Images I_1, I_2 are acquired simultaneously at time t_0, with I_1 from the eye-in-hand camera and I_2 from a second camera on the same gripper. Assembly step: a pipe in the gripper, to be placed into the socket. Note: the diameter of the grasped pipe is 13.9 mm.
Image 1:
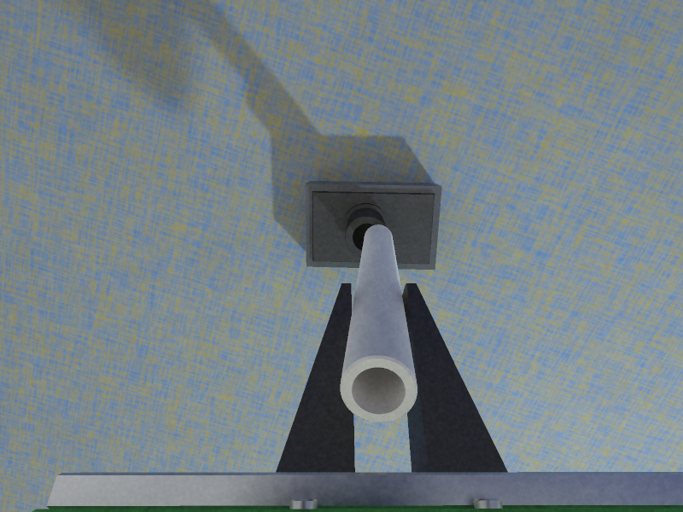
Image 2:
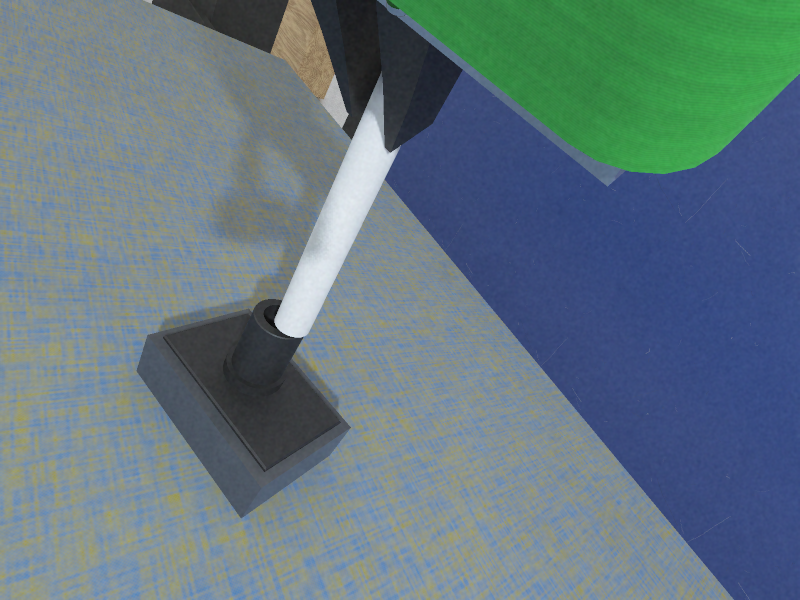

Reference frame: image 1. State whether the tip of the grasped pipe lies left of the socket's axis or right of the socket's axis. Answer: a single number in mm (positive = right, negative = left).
6

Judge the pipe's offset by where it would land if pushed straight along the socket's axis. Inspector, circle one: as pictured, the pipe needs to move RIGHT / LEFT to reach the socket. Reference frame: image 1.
Left
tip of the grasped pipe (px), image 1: (378, 238)
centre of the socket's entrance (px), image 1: (366, 237)
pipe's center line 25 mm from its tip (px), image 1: (378, 251)
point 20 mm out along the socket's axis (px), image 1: (368, 247)
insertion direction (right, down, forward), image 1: [0.04, -0.26, 0.96]
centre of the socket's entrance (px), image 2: (281, 317)
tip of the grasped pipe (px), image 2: (292, 324)
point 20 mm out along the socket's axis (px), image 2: (301, 280)
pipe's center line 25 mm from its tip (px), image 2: (315, 273)
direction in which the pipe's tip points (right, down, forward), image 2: [-0.45, 0.75, 0.49]
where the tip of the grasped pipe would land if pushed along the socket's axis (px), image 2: (290, 327)
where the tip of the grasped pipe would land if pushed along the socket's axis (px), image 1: (378, 237)
